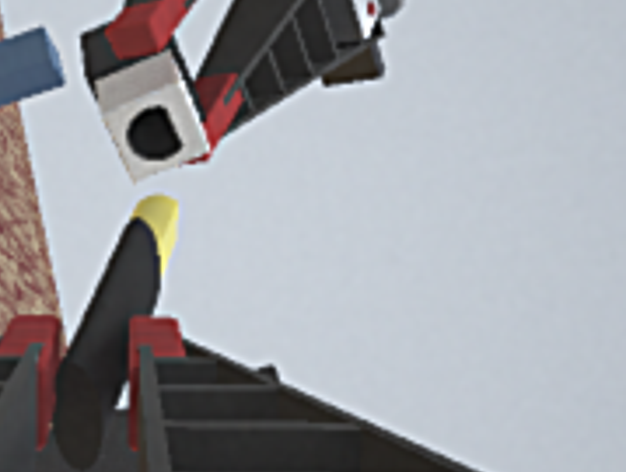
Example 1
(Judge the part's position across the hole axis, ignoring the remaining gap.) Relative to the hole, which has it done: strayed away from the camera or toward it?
away
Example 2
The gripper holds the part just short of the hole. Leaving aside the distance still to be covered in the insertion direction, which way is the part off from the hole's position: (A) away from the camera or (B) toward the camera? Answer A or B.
A
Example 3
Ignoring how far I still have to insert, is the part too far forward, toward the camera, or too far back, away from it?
It's too far back.
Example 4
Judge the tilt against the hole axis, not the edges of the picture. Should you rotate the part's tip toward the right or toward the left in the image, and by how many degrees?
Toward the left, 22°
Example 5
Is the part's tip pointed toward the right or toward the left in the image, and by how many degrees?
Toward the right, 22°
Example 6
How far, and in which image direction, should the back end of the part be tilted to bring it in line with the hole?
22° to the right
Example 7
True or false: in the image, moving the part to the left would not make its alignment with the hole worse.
False
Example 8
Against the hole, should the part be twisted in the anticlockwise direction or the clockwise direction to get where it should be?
anticlockwise
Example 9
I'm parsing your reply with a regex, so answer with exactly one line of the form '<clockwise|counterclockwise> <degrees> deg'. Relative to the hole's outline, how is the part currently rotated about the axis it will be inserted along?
clockwise 24 deg
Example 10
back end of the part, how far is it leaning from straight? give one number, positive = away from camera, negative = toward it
+2°
